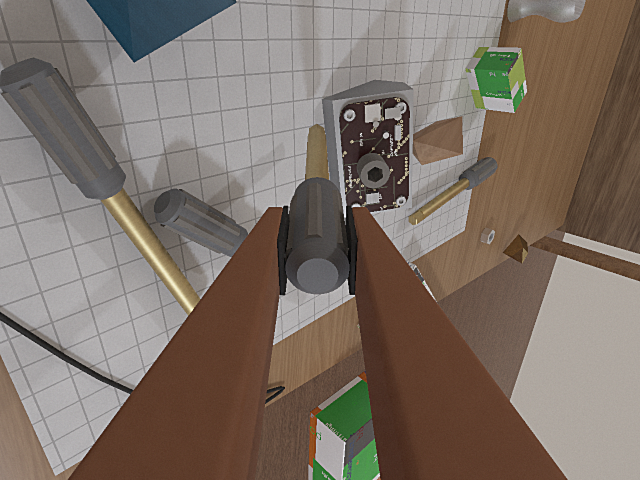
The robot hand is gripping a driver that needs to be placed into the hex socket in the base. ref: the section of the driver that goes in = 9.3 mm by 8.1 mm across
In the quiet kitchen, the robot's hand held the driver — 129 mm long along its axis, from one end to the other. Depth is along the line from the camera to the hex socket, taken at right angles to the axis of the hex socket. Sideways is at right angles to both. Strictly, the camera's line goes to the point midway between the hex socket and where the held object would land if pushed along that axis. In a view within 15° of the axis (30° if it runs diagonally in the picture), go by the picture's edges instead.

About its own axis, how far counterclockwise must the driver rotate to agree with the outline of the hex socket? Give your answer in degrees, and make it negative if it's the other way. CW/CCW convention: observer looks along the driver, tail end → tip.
6
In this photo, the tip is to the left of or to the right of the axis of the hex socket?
left
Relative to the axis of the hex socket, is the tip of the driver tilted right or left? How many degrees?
4° right
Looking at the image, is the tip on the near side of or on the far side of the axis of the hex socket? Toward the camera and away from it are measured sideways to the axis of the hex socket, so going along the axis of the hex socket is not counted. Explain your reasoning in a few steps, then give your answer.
Tip at (316, 132), hex socket at (375, 174)
Gap along the axis ≈ 1.7 mm
Pushed straight in, it lands at (316, 131)
Its miss has a component of 64.9 px to the near side
Scale that way ≈ 1.71 px/mm
Offset = 64.9 / 1.71 = 38.0 mm
Final answer: near side
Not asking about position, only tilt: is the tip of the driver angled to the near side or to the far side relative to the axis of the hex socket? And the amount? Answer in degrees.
4° to the far side
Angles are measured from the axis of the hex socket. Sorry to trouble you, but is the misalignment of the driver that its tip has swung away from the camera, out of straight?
Yes
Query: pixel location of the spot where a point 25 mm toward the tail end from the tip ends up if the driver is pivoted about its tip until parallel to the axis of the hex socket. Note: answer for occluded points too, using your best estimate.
(322, 148)
